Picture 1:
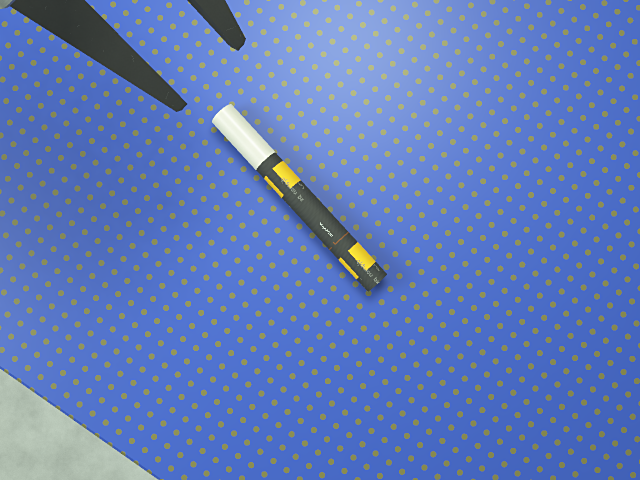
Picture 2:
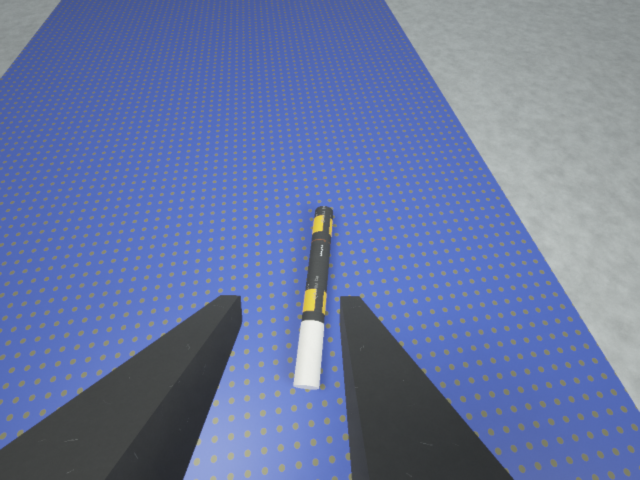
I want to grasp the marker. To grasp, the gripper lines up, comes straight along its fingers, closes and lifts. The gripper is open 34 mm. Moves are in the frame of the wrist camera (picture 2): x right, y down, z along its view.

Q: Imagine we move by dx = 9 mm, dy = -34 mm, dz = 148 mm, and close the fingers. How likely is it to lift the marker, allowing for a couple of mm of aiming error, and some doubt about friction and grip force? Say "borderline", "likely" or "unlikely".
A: likely

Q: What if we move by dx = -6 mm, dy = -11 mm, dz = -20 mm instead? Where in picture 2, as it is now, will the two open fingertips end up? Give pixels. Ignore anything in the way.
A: (202, 285) and (322, 286)

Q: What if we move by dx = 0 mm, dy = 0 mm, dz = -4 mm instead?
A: (237, 310) and (339, 311)
